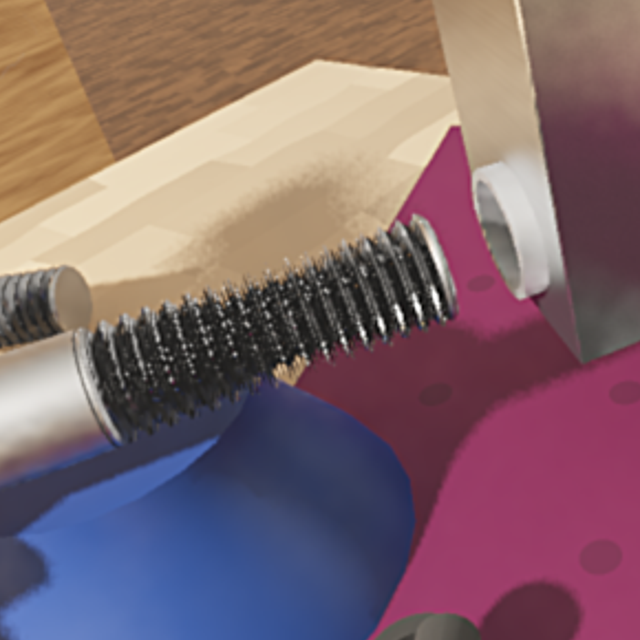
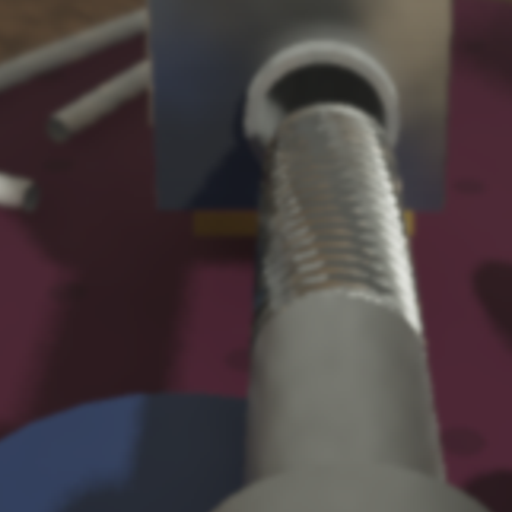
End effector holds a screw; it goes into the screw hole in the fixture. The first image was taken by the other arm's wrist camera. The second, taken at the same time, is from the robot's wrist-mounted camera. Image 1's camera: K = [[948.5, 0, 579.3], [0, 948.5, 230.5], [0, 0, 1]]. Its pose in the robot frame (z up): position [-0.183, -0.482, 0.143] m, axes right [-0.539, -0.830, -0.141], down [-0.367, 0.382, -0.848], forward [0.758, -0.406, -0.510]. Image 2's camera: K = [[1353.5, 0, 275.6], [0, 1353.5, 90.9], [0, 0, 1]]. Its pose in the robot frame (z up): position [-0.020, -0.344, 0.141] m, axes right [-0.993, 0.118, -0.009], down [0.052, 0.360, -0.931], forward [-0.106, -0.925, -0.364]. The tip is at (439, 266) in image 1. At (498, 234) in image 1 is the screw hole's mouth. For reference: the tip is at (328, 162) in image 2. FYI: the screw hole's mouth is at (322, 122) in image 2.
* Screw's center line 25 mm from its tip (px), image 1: (295, 317)
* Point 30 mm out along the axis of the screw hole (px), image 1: (331, 293)
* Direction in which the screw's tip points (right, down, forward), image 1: [0.90, -0.32, 0.30]
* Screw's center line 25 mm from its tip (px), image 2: (332, 240)
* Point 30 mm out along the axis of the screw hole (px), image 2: (323, 208)
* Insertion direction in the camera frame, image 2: [0.02, -0.36, 0.93]
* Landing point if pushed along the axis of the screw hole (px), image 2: (327, 132)
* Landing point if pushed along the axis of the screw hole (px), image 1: (501, 244)

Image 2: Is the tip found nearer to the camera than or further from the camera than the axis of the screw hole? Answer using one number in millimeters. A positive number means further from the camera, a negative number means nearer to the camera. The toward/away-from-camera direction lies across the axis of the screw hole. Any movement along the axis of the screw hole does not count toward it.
2

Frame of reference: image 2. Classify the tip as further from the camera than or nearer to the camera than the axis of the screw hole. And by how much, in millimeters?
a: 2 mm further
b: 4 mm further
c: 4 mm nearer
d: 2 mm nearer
a
